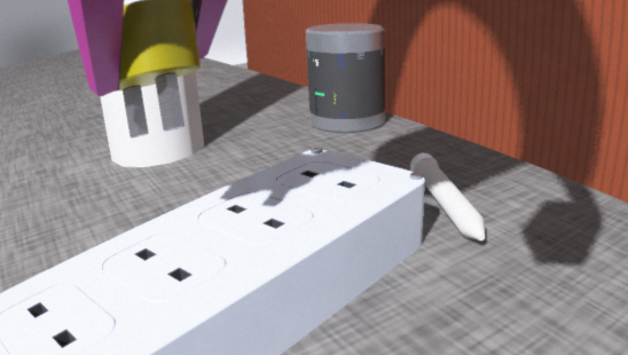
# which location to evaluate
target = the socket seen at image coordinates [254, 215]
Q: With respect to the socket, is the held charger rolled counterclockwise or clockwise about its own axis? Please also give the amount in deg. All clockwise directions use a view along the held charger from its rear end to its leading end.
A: 0.8° counterclockwise
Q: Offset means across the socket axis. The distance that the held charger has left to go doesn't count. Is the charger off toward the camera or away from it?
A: toward
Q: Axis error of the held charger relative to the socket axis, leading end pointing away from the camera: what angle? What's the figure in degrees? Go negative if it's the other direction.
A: -16.1
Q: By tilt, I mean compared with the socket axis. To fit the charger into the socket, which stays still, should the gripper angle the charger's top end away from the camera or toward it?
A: Angle the top end 16.1 degrees toward the camera.
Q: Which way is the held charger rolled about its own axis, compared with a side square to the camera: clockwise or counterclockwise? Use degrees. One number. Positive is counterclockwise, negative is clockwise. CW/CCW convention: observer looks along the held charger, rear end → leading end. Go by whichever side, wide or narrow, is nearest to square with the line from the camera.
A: +31.2
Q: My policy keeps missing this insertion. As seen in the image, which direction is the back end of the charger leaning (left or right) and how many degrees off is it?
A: Left, 2.4 degrees
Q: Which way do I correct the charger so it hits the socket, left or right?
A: right
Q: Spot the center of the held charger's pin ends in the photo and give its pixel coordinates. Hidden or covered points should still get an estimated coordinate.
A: (155, 133)
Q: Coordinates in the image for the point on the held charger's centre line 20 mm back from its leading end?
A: (146, 72)
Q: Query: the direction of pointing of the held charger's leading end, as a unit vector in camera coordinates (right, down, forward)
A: [0.15, 0.96, 0.22]
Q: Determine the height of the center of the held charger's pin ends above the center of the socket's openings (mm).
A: 46.8
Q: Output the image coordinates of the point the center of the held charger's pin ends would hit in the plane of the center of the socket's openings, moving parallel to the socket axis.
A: (178, 259)
